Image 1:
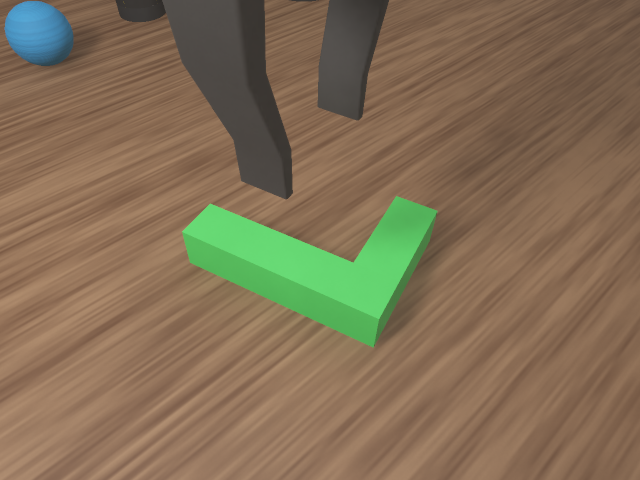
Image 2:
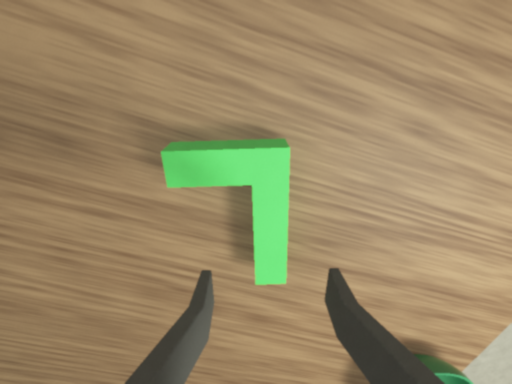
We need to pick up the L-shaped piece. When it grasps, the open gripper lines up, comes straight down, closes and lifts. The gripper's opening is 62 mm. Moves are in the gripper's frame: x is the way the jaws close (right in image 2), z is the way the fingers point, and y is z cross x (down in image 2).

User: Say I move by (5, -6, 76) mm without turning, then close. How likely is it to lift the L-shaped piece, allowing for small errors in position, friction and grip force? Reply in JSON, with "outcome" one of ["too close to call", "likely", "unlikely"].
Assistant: {"outcome": "unlikely"}

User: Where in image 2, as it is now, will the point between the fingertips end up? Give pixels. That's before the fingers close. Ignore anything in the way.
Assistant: (269, 209)

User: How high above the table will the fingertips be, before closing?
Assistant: 31 mm

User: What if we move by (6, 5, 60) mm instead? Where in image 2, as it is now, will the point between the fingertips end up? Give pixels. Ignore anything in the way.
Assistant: (271, 232)

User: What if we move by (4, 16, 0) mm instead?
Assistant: (276, 307)

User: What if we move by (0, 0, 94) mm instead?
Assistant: (262, 205)
